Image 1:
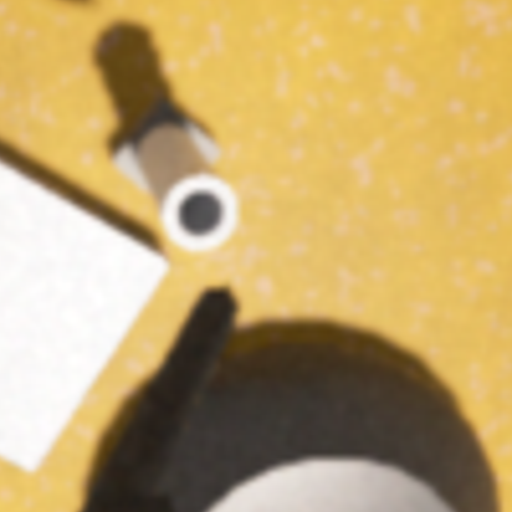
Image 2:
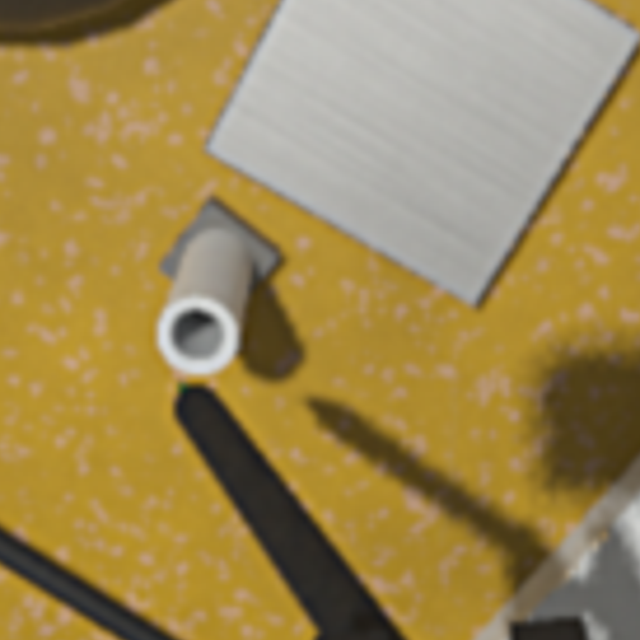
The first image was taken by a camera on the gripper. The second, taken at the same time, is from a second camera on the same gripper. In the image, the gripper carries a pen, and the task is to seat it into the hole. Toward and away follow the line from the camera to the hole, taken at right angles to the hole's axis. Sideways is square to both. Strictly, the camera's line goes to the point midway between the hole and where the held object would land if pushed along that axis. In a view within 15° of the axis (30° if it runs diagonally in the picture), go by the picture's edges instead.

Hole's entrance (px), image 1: (200, 213)
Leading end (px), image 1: (227, 285)
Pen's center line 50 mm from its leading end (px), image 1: (172, 396)
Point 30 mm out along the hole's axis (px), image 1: (228, 259)
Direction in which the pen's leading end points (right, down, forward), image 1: [0.29, -0.43, 0.86]
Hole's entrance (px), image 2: (197, 336)
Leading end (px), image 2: (179, 383)
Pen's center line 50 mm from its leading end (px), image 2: (270, 509)
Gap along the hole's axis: 33.6 mm
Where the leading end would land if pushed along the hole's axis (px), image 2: (198, 316)
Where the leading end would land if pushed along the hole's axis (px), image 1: (197, 231)
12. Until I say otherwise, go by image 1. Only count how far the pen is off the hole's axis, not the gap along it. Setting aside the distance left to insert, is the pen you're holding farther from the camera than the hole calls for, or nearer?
Farther
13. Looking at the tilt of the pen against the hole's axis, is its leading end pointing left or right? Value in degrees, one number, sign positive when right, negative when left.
15
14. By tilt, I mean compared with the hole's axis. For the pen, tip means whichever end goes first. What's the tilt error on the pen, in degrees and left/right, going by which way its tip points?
15° right
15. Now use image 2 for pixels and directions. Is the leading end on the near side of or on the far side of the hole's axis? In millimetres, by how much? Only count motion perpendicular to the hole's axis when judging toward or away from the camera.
Near side, 3.3 mm
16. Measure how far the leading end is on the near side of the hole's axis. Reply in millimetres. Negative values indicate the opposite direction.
3.3
